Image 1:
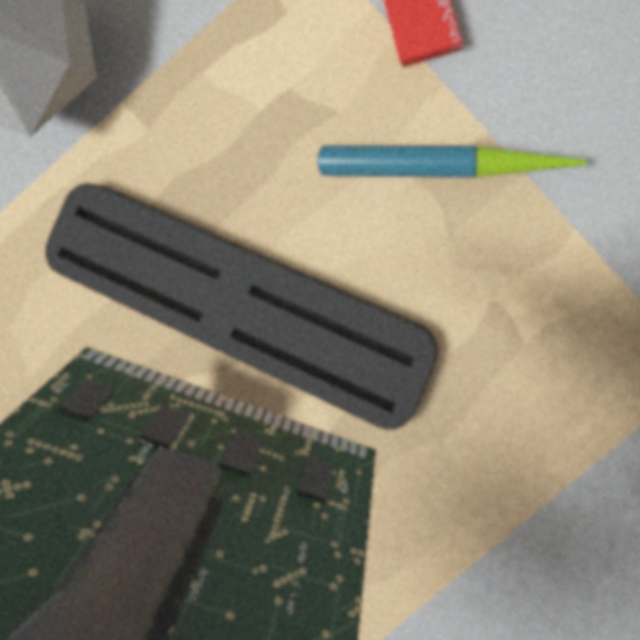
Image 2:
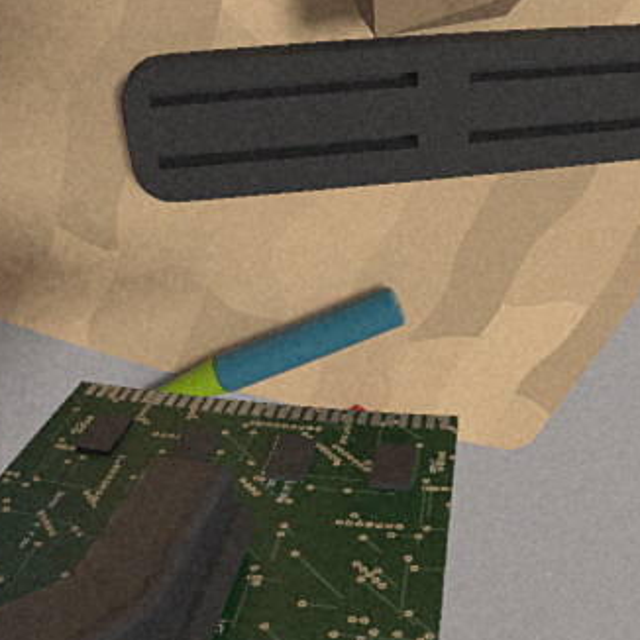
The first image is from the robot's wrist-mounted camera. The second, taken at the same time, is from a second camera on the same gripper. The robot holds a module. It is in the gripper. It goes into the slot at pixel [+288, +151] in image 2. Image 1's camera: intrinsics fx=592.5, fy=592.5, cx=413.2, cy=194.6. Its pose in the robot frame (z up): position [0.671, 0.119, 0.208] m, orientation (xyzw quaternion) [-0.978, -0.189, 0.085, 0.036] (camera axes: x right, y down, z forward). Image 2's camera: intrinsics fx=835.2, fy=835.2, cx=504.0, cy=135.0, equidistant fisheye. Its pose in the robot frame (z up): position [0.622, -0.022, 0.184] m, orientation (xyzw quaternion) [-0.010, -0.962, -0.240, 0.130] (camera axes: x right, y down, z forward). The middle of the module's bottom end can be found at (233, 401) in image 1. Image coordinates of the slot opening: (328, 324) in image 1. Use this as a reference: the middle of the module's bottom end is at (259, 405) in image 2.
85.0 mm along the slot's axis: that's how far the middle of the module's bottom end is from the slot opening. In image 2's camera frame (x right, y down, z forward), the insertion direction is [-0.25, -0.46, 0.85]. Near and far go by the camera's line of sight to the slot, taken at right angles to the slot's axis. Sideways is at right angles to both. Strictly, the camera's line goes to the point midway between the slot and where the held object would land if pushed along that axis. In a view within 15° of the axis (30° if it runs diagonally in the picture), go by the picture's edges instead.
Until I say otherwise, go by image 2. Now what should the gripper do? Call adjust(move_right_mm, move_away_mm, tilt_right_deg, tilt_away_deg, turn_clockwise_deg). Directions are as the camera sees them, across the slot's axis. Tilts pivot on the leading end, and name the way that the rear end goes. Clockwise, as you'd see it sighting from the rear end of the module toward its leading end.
adjust(7.9, 2.3, 16, 14, -1)
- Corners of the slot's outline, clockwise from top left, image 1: (251, 283), (415, 357), (410, 368), (247, 294)
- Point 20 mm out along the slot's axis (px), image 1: (310, 332)
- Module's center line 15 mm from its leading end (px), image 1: (208, 449)
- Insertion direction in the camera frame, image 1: [0.15, 0.10, 0.98]
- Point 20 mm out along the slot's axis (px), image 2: (290, 195)
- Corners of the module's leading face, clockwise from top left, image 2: (87, 381), (452, 414), (451, 423), (89, 389)
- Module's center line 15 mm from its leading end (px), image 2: (232, 461)
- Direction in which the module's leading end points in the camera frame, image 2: [0.00, -0.23, 0.97]
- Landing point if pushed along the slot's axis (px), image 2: (254, 143)
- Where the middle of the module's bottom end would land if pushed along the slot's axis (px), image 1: (345, 341)
